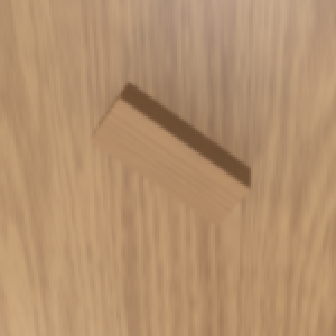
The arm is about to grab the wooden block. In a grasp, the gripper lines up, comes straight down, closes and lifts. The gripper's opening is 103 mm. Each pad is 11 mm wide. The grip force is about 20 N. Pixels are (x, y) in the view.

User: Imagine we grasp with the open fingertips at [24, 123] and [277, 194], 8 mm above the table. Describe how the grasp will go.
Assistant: It's held firmly, and lifts cleanly.
